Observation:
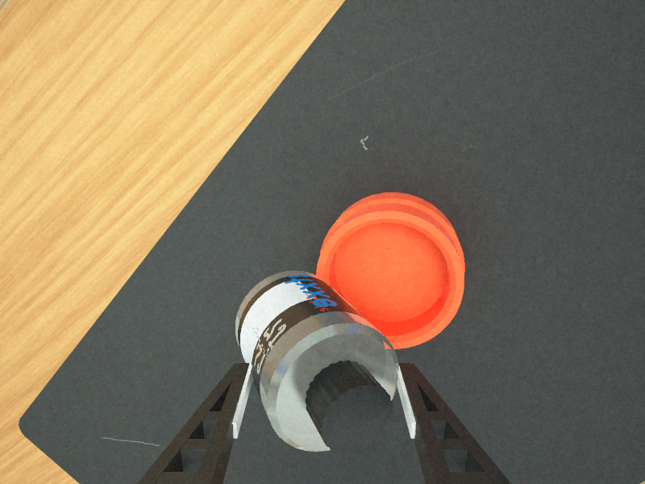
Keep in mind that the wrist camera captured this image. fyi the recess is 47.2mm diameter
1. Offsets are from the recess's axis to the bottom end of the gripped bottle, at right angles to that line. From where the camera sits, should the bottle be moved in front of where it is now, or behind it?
in front
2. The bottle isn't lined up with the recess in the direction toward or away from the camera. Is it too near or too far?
Too far
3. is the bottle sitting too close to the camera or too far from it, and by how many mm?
too far from the camera, 21.6 mm
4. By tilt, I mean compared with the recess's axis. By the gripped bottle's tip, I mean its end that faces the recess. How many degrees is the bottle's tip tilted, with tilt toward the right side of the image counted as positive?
-30°
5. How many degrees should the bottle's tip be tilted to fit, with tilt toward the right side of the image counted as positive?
30°
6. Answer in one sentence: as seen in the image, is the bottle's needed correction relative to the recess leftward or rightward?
Its needed correction is rightward.
